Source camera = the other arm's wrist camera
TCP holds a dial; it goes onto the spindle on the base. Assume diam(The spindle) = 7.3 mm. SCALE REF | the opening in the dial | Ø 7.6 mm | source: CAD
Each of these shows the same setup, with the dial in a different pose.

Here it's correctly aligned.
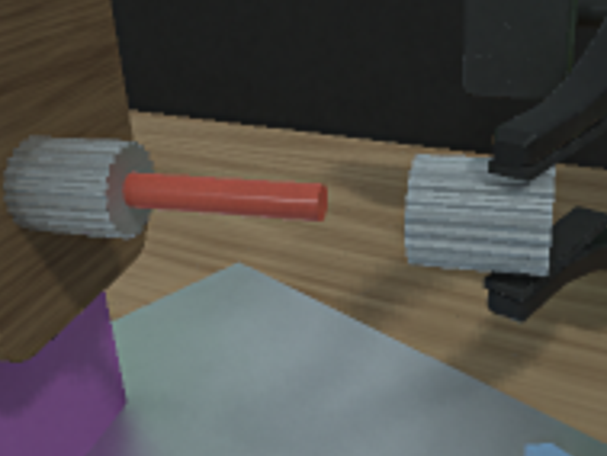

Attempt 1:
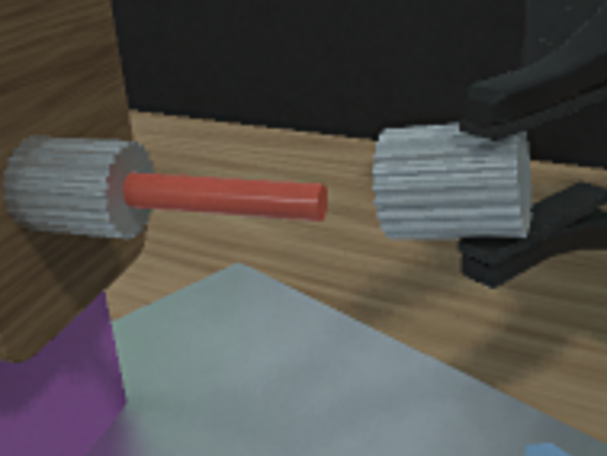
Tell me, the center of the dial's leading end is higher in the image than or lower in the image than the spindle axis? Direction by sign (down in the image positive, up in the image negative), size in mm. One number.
-4.3
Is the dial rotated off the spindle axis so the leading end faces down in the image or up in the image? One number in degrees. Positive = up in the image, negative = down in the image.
-6
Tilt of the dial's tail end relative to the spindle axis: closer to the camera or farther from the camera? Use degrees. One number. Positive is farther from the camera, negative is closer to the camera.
-5
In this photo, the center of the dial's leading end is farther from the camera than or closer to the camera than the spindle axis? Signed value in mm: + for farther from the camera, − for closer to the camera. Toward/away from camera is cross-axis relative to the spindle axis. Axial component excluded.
-1.6
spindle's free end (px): (322, 203)
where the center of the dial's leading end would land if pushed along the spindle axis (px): (321, 180)
